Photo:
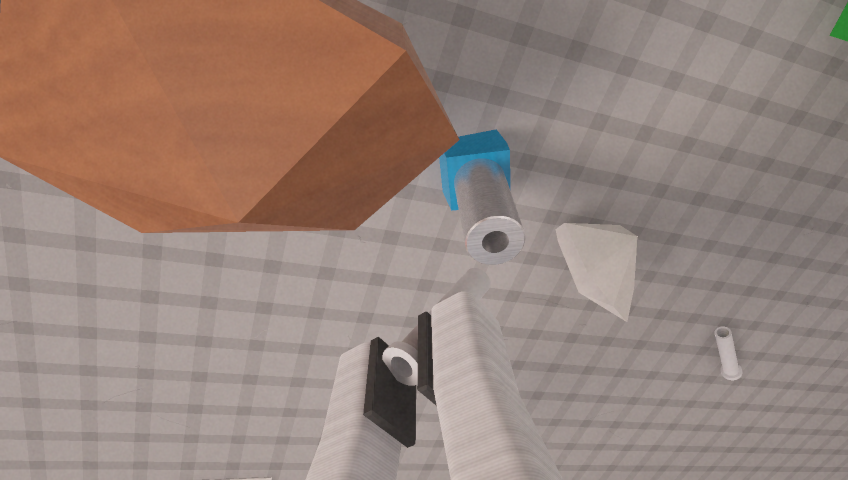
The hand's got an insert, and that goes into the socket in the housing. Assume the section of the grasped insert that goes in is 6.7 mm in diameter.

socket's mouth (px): (495, 242)
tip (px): (477, 280)
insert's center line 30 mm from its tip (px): (409, 357)
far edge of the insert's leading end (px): (479, 291)
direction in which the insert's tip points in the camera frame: [0.52, -0.46, 0.72]
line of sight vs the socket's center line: 37°
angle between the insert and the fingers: 32°
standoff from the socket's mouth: 11.8 mm
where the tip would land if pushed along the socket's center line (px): (471, 250)
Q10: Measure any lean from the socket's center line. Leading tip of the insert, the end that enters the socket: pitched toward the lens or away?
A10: Away
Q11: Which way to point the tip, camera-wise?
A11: Toward the camera.
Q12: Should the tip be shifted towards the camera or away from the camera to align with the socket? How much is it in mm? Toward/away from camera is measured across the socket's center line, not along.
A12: towards, 0.8 mm
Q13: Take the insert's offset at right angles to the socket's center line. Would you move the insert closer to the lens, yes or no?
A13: Yes
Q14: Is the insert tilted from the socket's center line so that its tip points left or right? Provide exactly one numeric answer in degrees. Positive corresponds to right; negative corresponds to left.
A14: +32
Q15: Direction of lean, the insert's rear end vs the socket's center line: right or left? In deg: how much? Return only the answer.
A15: left, 32°
